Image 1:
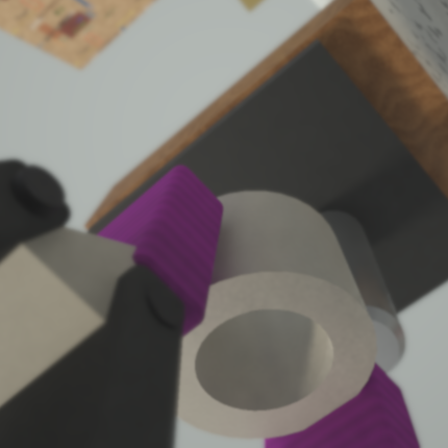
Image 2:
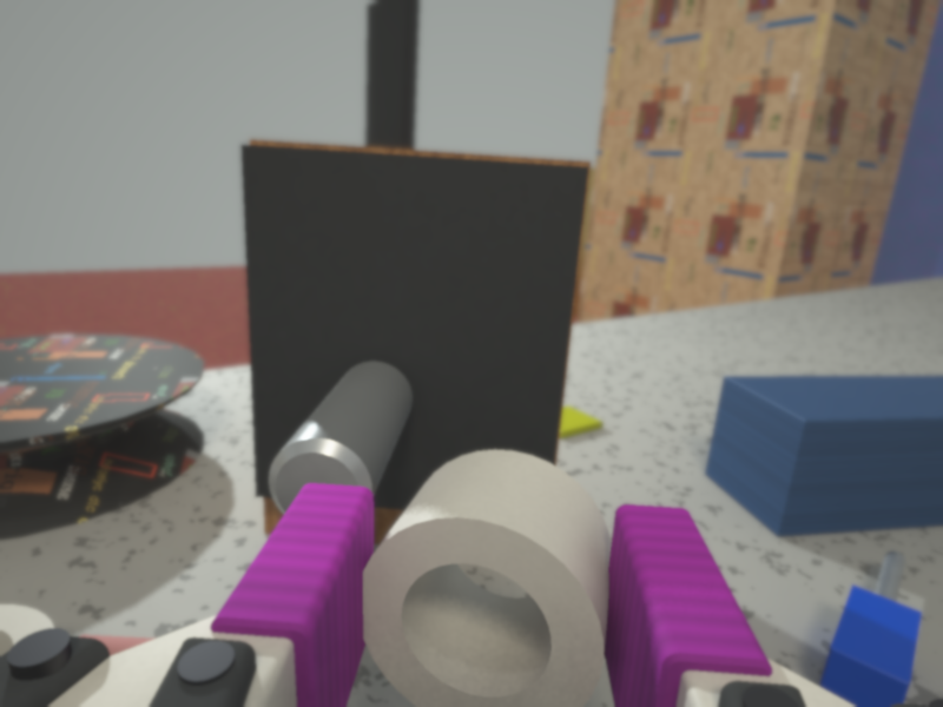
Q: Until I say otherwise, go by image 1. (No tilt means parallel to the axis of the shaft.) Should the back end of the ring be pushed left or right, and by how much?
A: Left, 6.3°
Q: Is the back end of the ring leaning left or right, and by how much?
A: Right, 6.3°
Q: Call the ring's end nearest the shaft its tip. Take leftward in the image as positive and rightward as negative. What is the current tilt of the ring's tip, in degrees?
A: 6.3°
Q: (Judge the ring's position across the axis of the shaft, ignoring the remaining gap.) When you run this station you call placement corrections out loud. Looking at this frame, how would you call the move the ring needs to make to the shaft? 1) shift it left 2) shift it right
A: 2
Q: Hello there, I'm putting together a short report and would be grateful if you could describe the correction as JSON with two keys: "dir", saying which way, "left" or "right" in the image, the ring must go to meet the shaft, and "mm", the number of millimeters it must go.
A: {"dir": "right", "mm": 19.7}
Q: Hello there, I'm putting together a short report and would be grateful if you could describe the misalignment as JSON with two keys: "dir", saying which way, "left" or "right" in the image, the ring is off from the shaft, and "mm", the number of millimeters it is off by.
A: {"dir": "left", "mm": 19.7}
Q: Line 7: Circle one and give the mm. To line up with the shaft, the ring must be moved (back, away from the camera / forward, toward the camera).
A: Back, away from the camera, 29.9 mm
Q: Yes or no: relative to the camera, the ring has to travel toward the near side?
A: No
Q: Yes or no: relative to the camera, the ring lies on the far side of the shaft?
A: No
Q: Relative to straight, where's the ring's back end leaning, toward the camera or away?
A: It's leaning away from the camera.
